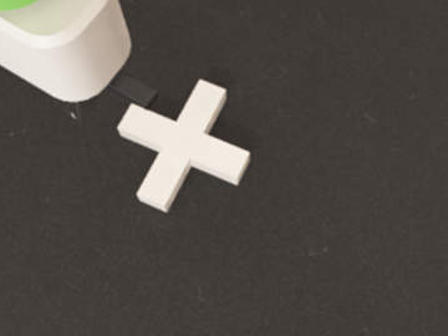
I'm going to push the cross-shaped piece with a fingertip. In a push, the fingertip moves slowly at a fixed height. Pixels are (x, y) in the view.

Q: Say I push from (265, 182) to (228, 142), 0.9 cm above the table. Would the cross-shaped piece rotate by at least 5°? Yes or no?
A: Yes
